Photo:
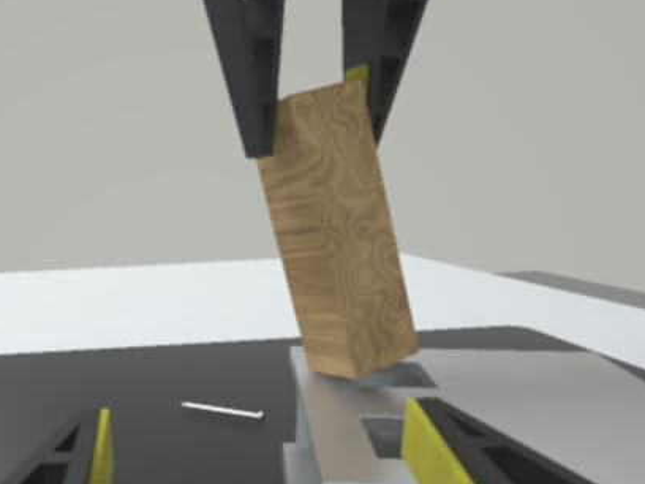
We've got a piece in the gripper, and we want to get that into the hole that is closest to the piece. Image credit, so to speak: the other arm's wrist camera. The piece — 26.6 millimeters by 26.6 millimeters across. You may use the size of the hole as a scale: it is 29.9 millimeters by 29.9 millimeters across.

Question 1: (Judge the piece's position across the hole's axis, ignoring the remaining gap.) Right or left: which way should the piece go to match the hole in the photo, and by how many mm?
Right, 7.4 mm

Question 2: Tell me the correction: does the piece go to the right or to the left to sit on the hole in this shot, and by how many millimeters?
To the right, 7.4 millimeters

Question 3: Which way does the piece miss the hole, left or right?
left

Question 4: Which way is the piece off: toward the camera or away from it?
Toward the camera, 6.5 mm.

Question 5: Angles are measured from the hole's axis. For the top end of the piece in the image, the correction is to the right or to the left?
right
